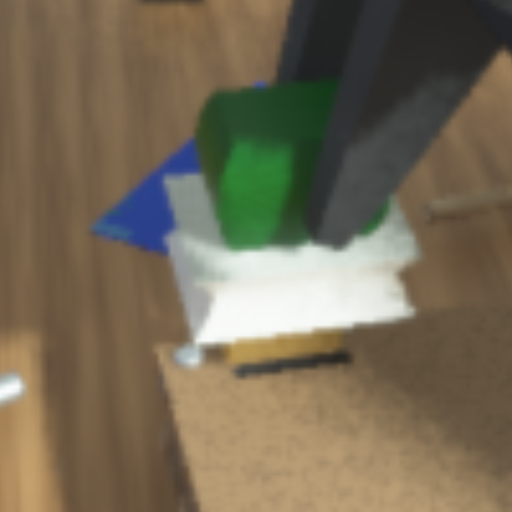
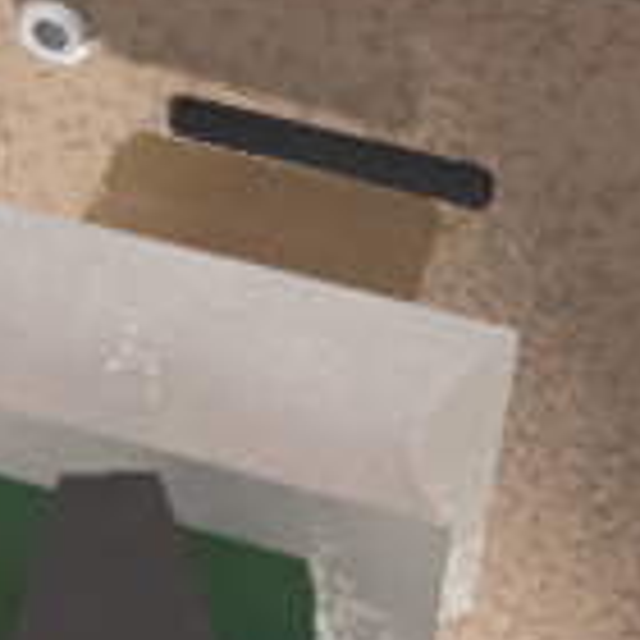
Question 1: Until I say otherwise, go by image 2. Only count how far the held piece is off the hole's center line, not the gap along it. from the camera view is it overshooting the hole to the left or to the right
to the left
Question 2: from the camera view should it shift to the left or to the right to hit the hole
to the right
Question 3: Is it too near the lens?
No
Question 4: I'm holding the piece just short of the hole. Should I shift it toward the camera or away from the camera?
I should shift it toward the camera.
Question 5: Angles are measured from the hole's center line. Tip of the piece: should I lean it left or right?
Right.
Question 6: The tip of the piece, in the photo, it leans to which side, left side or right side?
left
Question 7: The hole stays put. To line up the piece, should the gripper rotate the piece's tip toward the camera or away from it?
Rotate the tip 5° away from the camera.
